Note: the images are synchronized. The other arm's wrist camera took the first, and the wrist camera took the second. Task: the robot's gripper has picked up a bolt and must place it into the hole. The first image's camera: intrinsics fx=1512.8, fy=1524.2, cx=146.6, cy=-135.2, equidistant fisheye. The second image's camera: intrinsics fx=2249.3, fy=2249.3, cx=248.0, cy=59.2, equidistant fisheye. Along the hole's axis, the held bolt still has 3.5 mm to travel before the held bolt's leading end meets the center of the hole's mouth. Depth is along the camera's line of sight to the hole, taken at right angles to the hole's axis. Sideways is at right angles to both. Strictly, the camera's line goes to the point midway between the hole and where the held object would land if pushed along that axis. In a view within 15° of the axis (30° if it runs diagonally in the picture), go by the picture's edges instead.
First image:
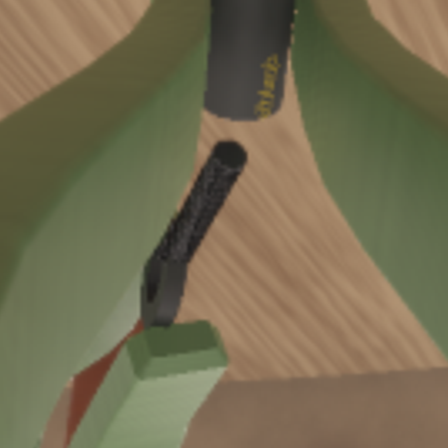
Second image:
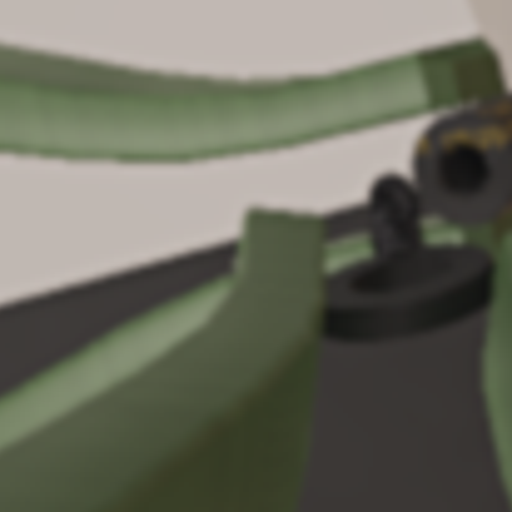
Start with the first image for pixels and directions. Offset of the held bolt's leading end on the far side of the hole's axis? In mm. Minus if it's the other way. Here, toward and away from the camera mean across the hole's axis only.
-5.1
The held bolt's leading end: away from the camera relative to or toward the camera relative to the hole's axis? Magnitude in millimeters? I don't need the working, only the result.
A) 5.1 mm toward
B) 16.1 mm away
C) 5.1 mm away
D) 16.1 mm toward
A
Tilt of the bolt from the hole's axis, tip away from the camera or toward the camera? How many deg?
Toward, 23°
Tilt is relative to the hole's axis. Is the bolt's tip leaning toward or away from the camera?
It's leaning toward the camera.
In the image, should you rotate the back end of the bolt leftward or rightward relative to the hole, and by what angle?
Rightward, 13°
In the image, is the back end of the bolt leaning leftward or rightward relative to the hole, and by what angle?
Leftward, 13°
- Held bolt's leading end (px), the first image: (230, 153)
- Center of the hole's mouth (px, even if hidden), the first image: (237, 100)
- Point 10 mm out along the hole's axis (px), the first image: (228, 180)
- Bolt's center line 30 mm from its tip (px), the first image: (155, 290)
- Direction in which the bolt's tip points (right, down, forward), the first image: [0.26, -0.69, -0.68]
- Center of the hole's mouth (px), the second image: (462, 169)
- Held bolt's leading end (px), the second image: (391, 194)
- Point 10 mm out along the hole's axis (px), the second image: (414, 188)
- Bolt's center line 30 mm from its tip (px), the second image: (405, 308)
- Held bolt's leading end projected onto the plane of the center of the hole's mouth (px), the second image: (409, 187)
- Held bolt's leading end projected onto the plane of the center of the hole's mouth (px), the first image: (234, 124)
